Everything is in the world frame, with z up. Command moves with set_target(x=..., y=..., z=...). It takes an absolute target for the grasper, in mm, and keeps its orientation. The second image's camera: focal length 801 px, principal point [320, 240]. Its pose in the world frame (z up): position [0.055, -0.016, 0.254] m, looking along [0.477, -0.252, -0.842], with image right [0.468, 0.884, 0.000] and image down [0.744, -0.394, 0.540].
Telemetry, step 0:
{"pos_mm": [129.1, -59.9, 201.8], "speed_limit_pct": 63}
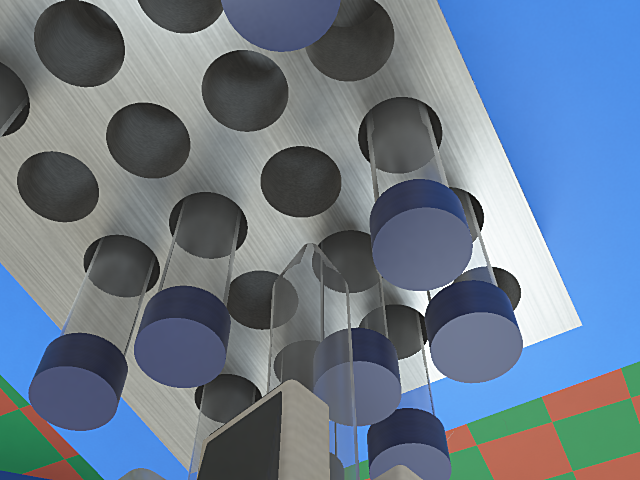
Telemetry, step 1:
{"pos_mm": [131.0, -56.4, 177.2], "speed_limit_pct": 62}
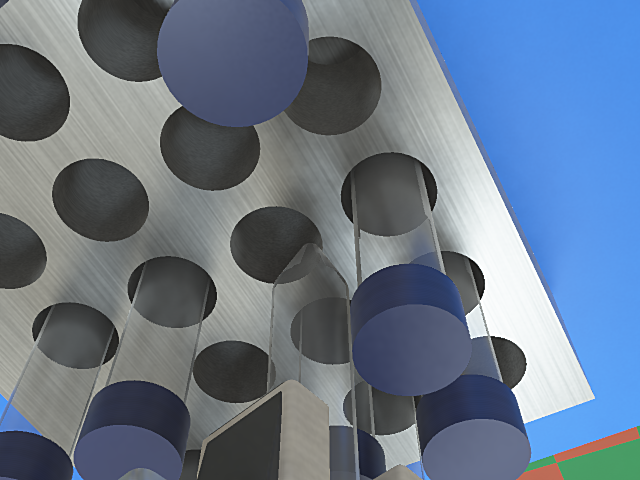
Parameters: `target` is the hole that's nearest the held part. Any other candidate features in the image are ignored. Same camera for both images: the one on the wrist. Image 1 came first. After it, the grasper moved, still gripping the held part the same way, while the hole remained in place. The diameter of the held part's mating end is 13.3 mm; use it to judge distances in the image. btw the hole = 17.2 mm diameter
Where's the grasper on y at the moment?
-56.4 mm

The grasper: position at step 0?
[129.1, -59.9, 201.8]

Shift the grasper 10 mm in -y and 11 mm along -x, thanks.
set_target(x=120.0, y=-66.4, z=177.2)
